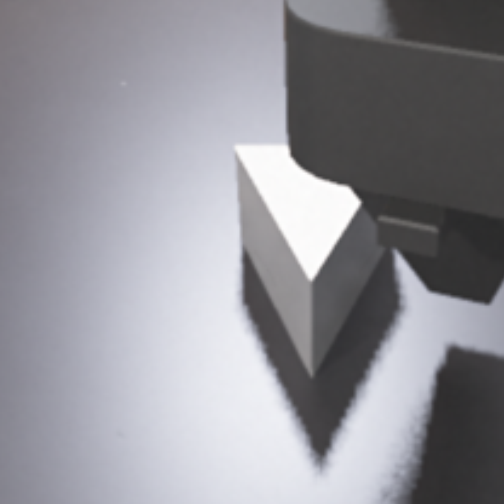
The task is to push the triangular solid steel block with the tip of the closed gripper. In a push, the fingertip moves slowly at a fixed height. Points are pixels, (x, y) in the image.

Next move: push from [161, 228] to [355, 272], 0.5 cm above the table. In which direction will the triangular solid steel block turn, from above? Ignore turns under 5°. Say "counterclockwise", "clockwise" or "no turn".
clockwise
